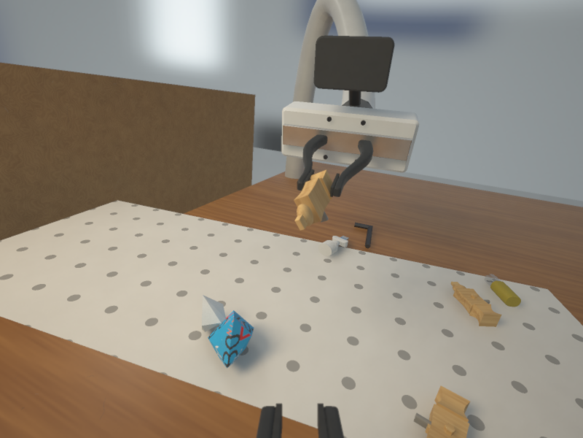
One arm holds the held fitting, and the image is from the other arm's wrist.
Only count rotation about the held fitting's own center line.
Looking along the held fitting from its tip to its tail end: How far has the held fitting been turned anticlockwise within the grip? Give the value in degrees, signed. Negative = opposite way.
30.8

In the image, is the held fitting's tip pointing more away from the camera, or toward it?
toward
